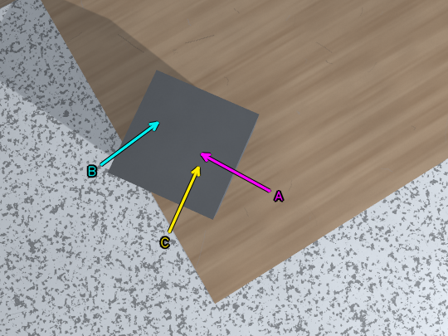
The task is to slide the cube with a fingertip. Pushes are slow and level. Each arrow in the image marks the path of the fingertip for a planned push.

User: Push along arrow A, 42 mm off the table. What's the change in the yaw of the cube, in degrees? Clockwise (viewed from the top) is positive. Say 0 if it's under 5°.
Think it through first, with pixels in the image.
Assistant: The push goes from [269, 190] to [202, 154].
In the image, it goes mostly left.
The center of mass is at [190, 148].
The push's line passes through the center of mass.
Pushing left, through the center of mass, slides it with almost no turn.
Answer: 0
